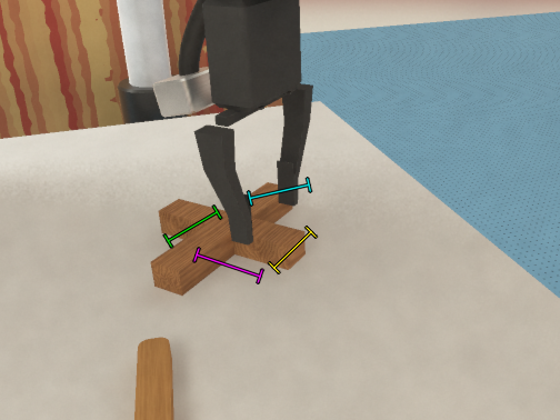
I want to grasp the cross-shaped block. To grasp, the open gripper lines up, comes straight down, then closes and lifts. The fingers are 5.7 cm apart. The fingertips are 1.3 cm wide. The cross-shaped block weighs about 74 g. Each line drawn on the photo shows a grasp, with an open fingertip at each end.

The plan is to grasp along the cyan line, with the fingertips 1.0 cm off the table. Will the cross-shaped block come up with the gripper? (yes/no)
no
